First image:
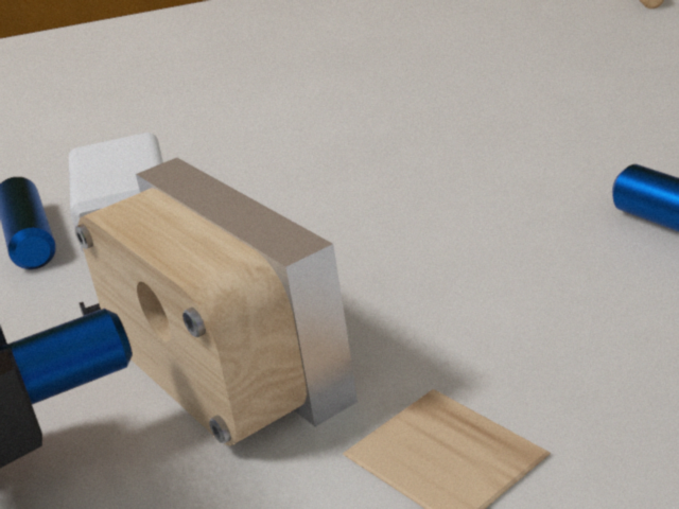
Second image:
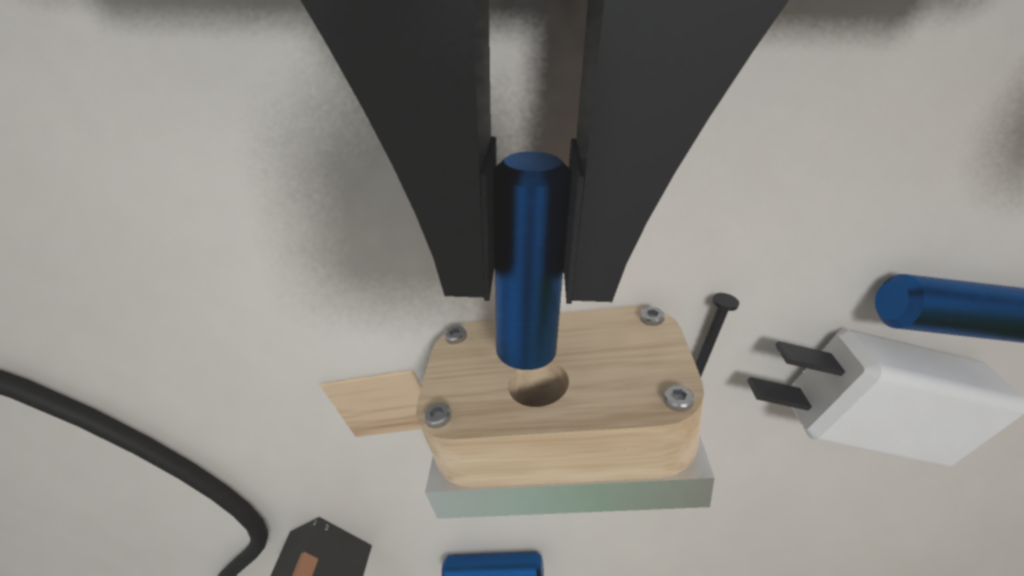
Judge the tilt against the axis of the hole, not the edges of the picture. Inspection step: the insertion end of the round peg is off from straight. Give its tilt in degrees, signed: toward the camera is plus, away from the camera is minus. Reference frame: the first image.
8°

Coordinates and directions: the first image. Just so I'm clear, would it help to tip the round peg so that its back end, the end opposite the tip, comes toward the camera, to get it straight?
Yes

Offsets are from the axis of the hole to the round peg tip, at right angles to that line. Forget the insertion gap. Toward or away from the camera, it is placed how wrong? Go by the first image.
Too much toward the camera

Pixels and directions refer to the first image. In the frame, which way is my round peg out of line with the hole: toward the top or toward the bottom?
bottom

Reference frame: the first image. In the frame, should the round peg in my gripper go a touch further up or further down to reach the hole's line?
up

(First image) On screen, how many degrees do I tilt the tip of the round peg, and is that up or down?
5°, up

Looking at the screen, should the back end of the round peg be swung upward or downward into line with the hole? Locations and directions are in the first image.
downward
